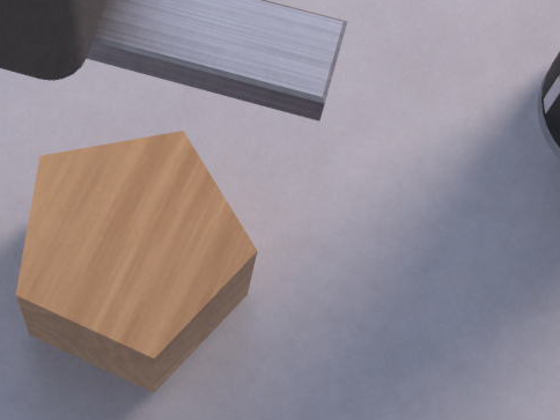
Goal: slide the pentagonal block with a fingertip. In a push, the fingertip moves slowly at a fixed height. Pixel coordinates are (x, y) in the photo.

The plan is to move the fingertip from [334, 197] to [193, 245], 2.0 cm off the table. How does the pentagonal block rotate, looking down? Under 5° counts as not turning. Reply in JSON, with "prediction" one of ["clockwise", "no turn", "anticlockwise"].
{"prediction": "no turn"}
